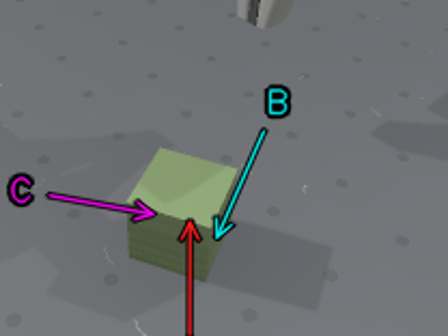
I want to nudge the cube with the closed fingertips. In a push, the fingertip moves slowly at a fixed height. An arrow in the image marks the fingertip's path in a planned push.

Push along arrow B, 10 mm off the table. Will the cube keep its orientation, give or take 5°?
No
